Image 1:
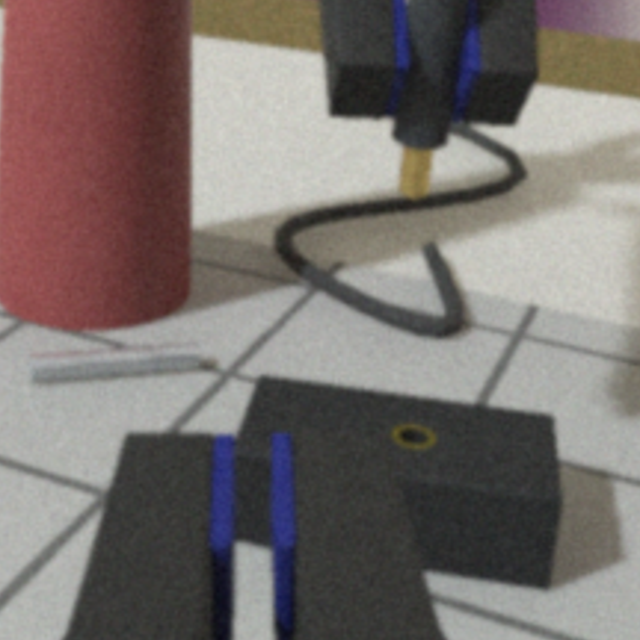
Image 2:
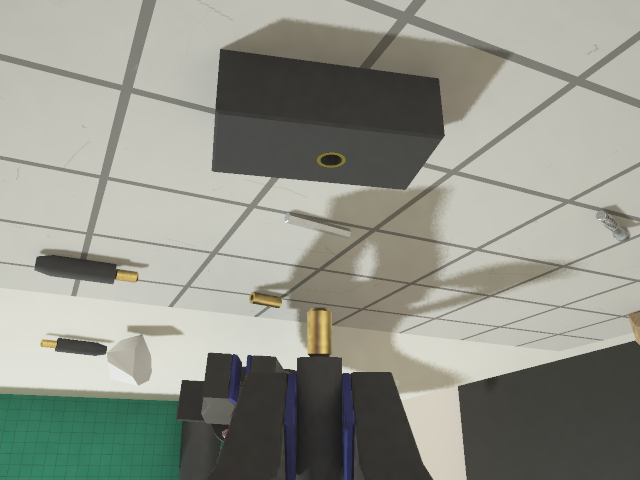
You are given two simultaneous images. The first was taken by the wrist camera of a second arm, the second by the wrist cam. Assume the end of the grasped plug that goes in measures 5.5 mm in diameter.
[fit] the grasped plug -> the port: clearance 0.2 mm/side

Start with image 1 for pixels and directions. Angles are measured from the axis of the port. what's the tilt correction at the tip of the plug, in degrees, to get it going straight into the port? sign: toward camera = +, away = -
+8.4°
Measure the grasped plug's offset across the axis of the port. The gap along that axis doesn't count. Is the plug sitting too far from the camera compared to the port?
Yes
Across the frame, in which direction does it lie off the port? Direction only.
left
